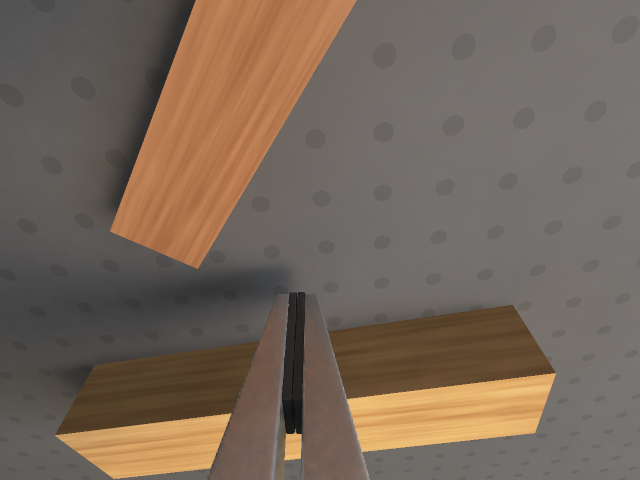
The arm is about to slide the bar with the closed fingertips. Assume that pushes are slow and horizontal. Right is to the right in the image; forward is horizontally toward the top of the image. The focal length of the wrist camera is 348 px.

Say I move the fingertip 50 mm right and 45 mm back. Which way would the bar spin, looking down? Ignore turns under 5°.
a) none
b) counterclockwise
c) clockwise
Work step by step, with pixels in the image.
The push goes from (298, 310) to (422, 382).
In the image, it goes mostly right.
The center of mass is at (301, 397).
The push's line passes above the center of mass.
Pushing right, above the center of mass, turns it clockwise.
Answer: c
